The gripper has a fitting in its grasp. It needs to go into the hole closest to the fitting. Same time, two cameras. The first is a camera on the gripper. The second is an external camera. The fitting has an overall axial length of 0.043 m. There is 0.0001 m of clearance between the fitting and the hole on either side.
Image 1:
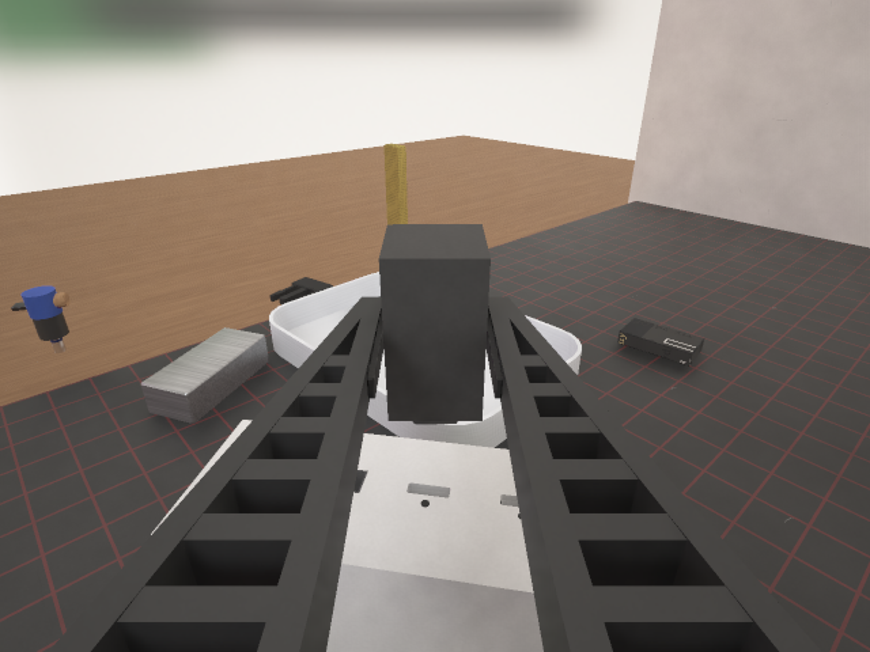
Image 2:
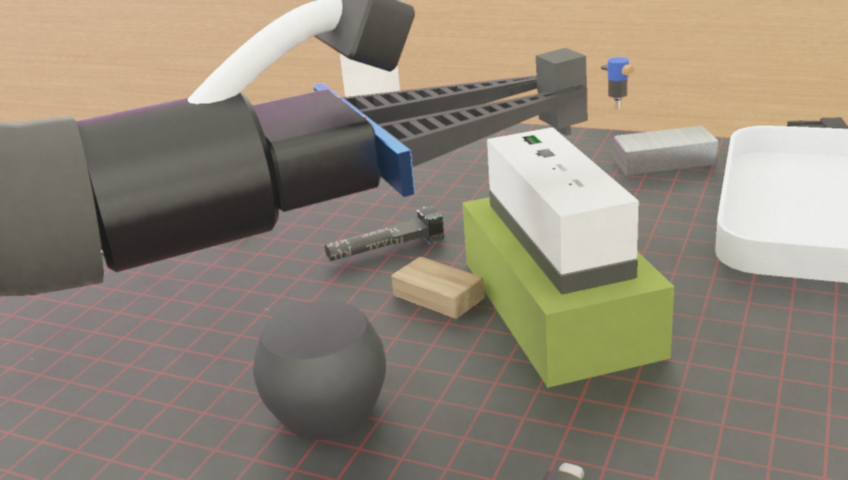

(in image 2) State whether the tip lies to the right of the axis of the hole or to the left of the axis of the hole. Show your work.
Tip at (563, 132), hole at (561, 167)
Gap along the axis ≈ 20.9 mm
Pushed straight in, it lands at (564, 168)
Its miss has a component of 2.4 px to the right
Scale that way ≈ 1.84 px/mm
Offset = 2.4 / 1.84 = 1.3 mm
So: right
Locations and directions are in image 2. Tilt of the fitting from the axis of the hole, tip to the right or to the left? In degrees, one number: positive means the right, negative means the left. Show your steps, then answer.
Tip at (563, 132)
30 mm back along its center line: (561, 79)
If it were straight, that would be at (562, 78)
The difference has a component of 1.5 px to the left
At about 1.93 px/mm, that's 1.5 / 1.93 = 0.8 mm
Its top leans asin(0.8 / 30) = 2° that way, so its tip points to the right
So: 2
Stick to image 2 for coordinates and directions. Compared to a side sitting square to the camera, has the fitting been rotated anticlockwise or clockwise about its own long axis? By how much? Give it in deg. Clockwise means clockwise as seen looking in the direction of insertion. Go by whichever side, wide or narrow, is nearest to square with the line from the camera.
anticlockwise, 32°
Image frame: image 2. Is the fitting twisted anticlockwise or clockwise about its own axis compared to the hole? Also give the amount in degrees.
anticlockwise, 10°
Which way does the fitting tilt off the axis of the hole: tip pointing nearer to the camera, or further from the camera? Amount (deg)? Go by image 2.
further, 1°
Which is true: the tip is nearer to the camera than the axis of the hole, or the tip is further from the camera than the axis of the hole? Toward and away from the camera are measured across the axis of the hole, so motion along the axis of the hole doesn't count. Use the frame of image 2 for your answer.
nearer
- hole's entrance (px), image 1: (428, 490)
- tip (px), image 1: (435, 419)
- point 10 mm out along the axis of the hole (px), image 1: (428, 458)
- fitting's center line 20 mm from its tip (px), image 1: (435, 344)
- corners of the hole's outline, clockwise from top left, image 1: (409, 482), (450, 487), (448, 498), (406, 492)
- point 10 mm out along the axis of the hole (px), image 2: (561, 150)
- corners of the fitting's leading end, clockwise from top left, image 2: (556, 130), (561, 129), (570, 134), (566, 135)
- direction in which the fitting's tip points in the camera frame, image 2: [0.11, 0.87, 0.47]
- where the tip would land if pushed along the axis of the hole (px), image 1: (435, 488)
